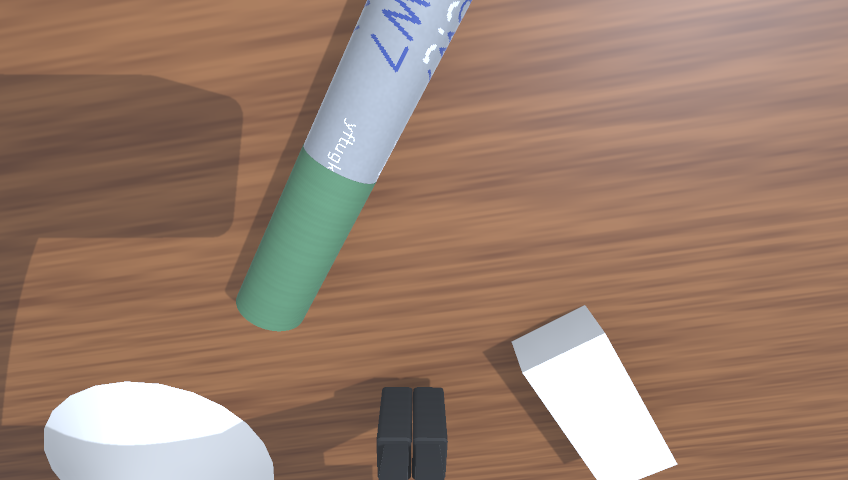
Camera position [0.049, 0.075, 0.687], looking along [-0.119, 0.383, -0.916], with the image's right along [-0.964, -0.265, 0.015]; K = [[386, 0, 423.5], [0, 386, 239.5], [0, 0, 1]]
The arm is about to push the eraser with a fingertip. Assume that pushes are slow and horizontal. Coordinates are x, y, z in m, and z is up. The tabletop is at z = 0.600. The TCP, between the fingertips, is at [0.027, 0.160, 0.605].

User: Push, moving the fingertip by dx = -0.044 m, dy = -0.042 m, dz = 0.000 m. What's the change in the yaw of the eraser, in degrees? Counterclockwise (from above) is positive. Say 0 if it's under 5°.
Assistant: -53

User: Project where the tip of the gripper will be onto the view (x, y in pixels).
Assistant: [616, 321]

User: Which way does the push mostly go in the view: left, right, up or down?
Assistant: right

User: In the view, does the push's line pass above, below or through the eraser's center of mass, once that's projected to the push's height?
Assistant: Above it
